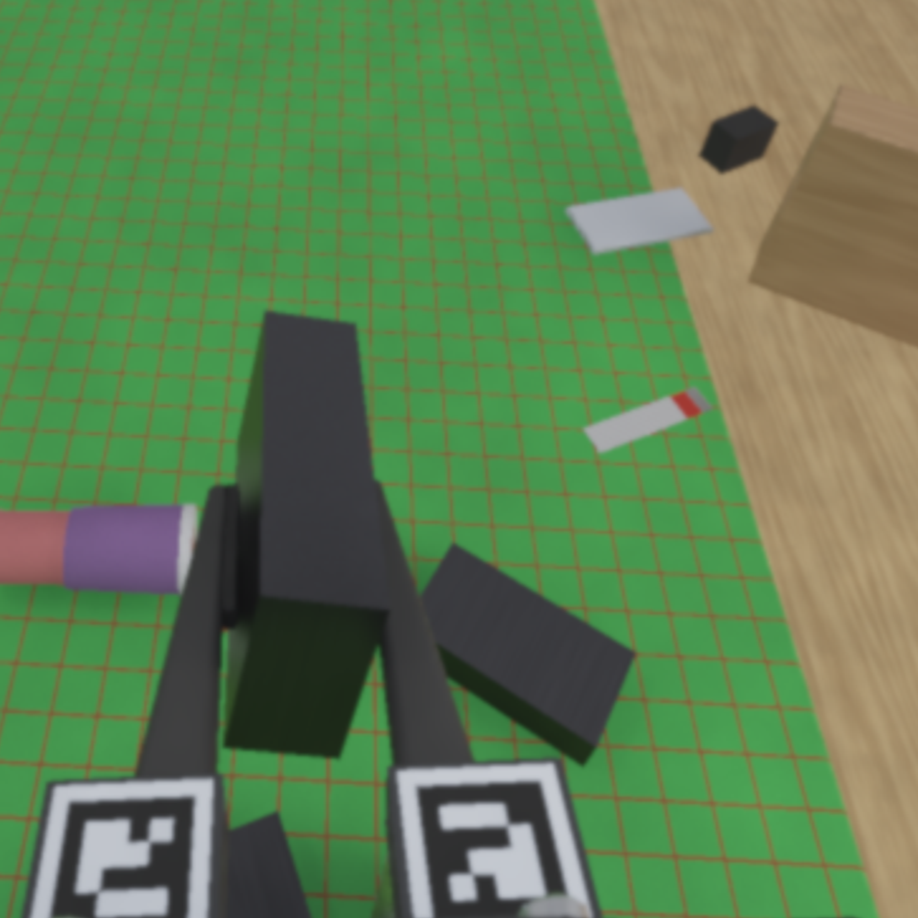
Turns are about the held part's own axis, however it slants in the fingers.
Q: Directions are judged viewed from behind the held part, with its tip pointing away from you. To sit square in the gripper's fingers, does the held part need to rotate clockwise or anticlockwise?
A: anticlockwise
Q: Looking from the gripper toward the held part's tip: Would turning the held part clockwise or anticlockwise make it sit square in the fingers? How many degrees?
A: 12.0 deg anticlockwise
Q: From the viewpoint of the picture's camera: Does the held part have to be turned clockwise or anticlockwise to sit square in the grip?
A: anticlockwise
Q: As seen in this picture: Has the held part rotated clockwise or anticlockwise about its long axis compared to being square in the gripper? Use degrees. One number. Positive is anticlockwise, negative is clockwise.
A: -12.0
